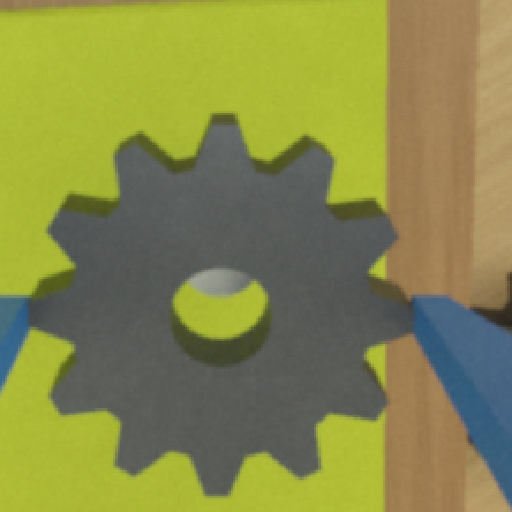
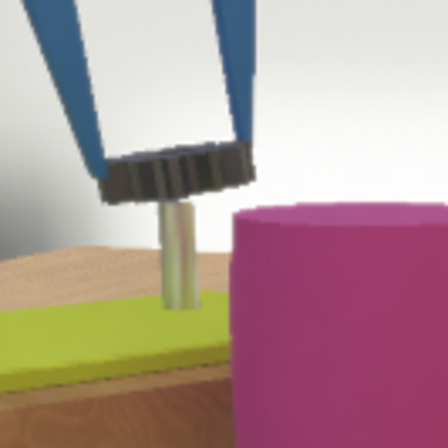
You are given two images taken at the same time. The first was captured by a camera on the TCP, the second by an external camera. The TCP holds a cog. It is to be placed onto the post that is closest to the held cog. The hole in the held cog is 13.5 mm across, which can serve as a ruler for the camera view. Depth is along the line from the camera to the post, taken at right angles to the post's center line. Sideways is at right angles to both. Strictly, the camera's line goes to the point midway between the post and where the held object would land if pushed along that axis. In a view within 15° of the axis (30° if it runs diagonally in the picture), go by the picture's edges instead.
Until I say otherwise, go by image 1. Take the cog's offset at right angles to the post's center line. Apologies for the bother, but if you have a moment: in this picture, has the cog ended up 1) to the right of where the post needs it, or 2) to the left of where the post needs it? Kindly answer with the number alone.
2
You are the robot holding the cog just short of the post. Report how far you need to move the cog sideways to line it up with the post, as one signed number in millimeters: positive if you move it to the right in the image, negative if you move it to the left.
+2.5 mm
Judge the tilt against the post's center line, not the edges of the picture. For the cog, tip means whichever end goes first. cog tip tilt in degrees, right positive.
5
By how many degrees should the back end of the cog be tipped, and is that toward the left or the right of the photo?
5°, toward the right.
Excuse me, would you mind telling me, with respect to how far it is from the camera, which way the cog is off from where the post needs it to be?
Too far from the camera
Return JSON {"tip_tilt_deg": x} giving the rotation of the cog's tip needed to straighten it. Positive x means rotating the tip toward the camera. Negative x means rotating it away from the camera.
{"tip_tilt_deg": 5}
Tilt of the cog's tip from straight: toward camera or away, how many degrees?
Away, 5°
